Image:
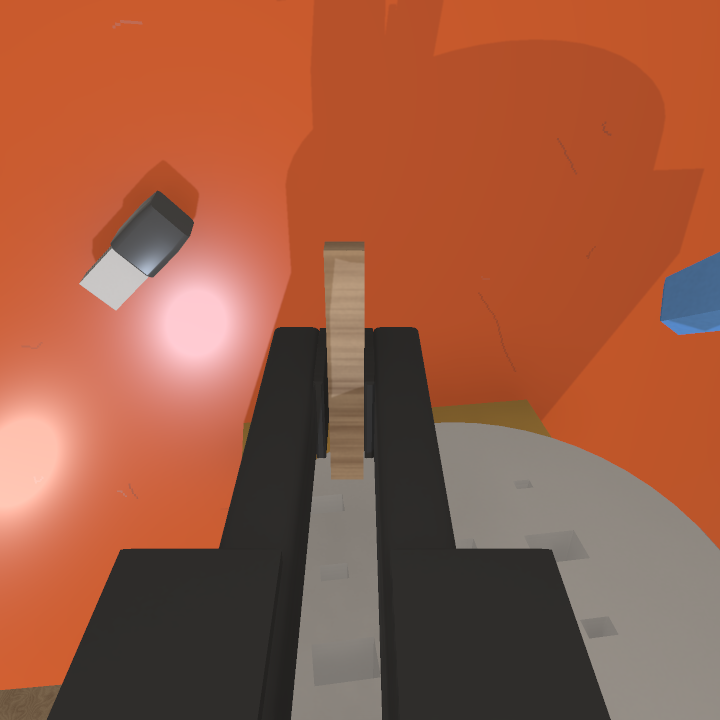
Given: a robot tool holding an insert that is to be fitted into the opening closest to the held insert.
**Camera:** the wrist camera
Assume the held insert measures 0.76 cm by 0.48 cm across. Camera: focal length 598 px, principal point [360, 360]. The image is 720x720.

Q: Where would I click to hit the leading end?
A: [347, 472]
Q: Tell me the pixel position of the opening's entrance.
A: [325, 504]
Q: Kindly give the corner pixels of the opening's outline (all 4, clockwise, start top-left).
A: [307, 497], [342, 493], [344, 510], [308, 514]
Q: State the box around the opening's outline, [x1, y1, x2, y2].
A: [307, 493, 344, 514]
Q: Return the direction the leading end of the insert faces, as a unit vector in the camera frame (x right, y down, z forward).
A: [0.00, 0.85, 0.52]
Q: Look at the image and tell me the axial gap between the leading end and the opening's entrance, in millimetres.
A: 9.3 mm
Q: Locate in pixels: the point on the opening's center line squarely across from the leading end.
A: [324, 475]
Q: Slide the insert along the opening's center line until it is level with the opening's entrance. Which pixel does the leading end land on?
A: [347, 501]
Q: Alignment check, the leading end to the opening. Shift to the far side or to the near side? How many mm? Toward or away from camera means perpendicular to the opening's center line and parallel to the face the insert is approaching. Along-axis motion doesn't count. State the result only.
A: Near side, 0.7 mm
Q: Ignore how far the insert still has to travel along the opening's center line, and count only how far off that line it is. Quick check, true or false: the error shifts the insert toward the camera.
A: False
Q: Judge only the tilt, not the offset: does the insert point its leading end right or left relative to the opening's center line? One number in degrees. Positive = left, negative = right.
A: 0
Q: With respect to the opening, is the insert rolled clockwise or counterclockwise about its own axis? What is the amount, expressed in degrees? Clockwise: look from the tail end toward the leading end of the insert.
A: Clockwise, 8 degrees
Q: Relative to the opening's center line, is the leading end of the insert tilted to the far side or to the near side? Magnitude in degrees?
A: 0 degrees
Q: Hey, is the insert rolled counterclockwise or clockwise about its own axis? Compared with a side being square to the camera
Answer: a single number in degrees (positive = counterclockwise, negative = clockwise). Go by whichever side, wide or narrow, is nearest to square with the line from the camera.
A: -2
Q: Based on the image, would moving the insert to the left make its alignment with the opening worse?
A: No
